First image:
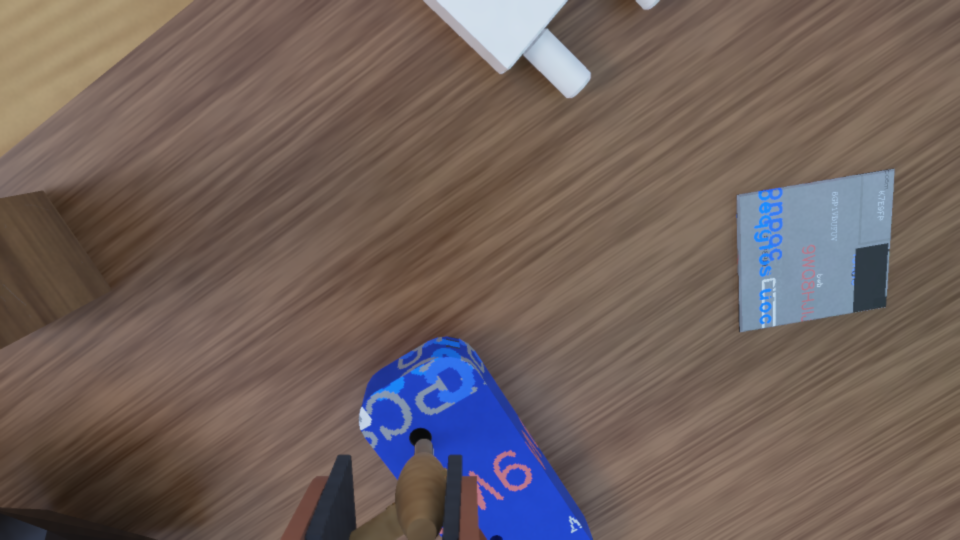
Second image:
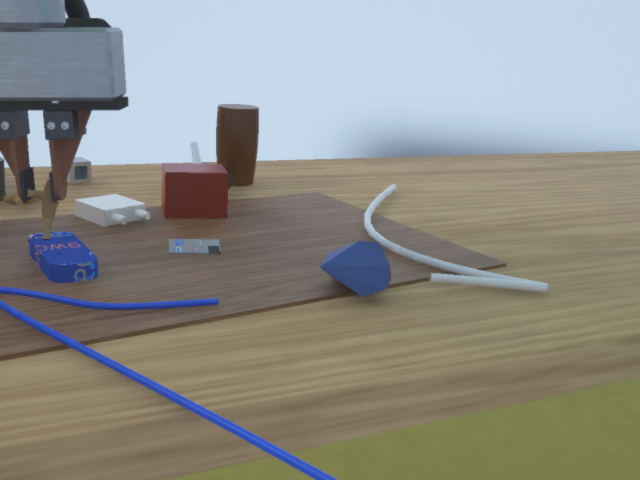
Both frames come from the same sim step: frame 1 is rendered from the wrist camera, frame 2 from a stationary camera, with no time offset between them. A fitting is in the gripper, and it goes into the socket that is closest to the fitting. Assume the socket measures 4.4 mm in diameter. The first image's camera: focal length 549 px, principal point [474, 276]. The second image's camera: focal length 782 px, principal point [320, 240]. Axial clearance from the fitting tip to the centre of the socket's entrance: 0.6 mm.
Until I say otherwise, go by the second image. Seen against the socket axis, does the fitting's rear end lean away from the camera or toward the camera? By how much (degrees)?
Away, 13°

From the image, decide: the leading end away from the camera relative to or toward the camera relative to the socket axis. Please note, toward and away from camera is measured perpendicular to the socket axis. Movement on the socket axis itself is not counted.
Toward

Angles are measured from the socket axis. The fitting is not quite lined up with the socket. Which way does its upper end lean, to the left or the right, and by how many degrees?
To the right, 6°

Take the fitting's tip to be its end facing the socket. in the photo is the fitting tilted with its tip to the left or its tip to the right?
left
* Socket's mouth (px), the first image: [420, 437]
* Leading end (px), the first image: [423, 447]
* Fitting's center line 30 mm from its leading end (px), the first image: [422, 513]
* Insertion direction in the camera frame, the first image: [-0.06, -0.28, 0.96]
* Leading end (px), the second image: [46, 238]
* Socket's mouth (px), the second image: [46, 238]
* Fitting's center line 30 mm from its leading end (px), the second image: [50, 190]
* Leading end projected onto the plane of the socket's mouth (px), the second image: [46, 239]
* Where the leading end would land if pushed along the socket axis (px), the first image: [424, 446]

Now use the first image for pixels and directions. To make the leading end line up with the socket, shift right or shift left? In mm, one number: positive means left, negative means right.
0.8

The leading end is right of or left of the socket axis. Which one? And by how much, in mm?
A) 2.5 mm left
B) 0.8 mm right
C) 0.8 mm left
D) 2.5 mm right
B

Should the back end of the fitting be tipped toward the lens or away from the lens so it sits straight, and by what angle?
Away from the lens, 15°

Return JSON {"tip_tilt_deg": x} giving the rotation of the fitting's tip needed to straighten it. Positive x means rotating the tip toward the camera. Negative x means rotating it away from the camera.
{"tip_tilt_deg": 15}
